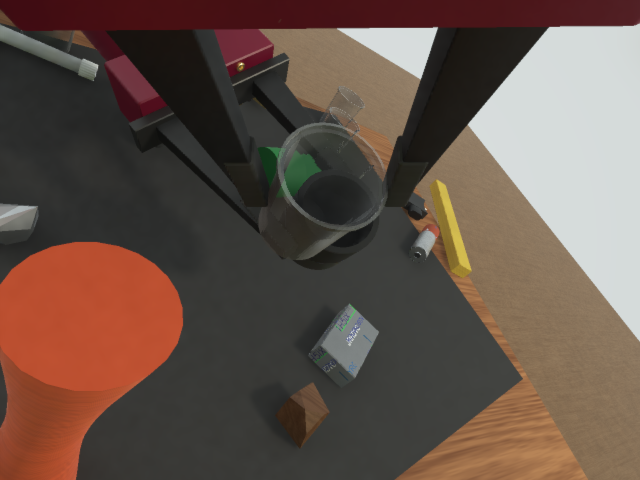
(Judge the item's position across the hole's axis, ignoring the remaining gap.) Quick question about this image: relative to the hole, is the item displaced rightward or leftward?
It's displaced leftward.
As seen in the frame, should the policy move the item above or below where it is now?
Above
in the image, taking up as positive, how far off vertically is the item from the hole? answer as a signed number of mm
-10 mm
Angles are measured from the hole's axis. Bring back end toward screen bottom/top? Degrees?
Toward screen bottom, 3.1°
